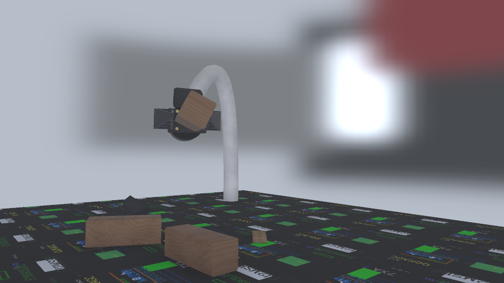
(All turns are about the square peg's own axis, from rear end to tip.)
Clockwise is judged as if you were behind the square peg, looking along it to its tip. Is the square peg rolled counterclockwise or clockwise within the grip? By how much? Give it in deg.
26° counterclockwise

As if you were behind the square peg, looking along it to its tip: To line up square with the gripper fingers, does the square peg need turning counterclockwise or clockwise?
Clockwise
